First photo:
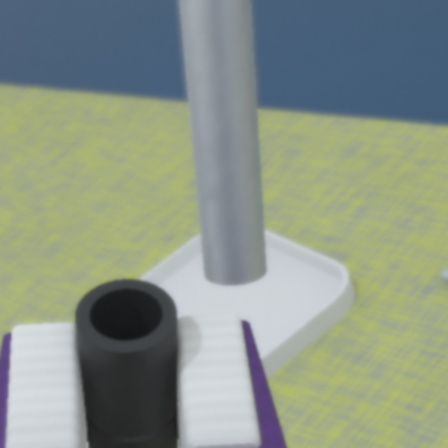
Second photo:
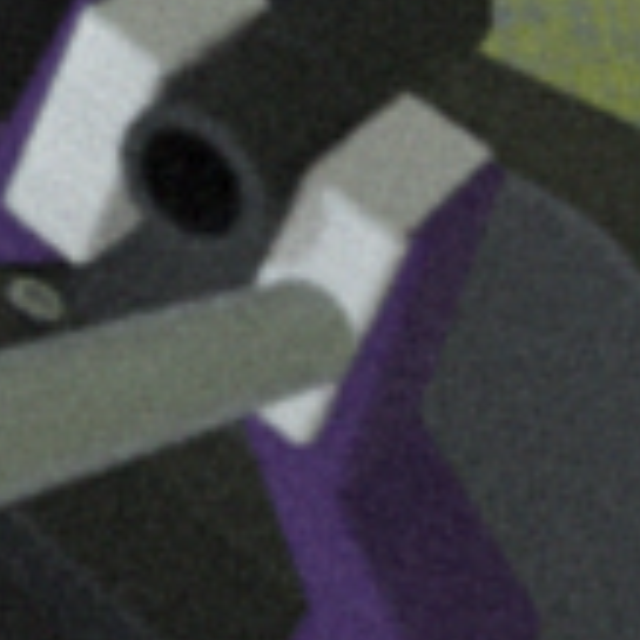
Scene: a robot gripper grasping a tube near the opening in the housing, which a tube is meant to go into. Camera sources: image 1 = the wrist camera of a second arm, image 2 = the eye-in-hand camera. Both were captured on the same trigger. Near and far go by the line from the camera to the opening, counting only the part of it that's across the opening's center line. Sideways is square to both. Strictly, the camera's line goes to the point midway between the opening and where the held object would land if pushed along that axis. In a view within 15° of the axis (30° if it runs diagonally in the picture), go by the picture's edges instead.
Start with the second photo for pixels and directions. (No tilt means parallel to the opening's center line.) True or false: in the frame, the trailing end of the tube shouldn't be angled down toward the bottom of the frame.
False
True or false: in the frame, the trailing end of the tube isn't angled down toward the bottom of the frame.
True
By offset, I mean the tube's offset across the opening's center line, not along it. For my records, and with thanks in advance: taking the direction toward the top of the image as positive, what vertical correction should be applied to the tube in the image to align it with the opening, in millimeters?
+11.4 mm
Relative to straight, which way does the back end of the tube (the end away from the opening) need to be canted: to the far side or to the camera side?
Far side
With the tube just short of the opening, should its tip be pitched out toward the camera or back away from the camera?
Out toward the camera
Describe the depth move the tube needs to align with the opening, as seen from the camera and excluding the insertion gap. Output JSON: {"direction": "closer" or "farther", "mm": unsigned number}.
{"direction": "farther", "mm": 3.5}
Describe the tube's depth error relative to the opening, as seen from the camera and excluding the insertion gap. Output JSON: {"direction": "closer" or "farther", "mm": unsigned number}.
{"direction": "closer", "mm": 3.5}
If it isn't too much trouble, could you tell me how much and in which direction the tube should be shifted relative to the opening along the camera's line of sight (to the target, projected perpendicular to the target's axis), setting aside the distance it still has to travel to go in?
3.5 mm away from the camera
